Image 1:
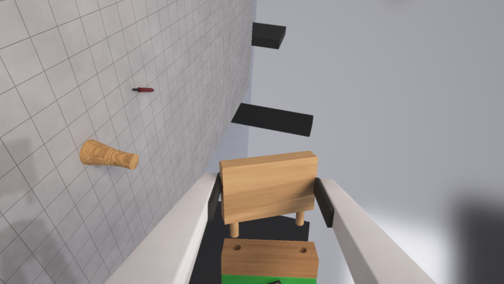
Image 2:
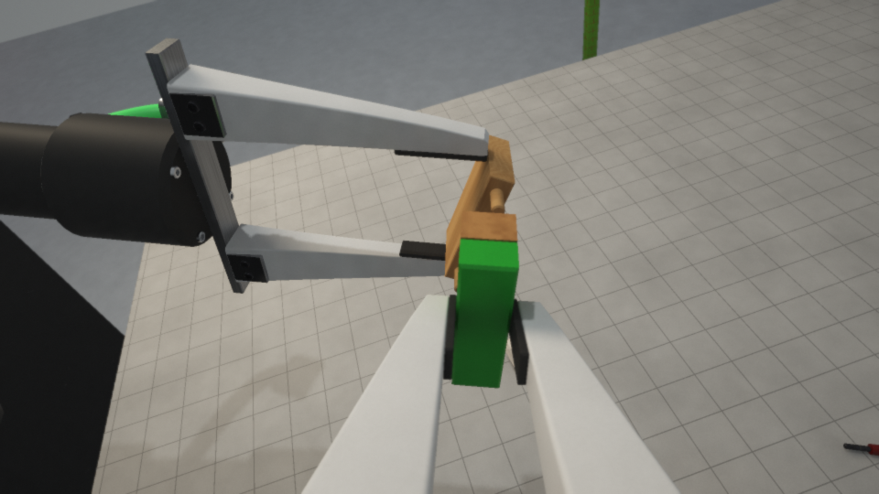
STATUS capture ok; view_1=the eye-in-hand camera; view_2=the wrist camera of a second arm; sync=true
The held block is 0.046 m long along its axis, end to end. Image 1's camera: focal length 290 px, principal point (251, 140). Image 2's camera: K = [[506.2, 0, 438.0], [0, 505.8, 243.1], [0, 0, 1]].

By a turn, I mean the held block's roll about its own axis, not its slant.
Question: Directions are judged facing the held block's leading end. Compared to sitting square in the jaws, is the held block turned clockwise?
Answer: yes

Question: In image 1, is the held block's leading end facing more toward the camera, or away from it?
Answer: away

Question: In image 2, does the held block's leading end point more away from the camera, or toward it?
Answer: toward
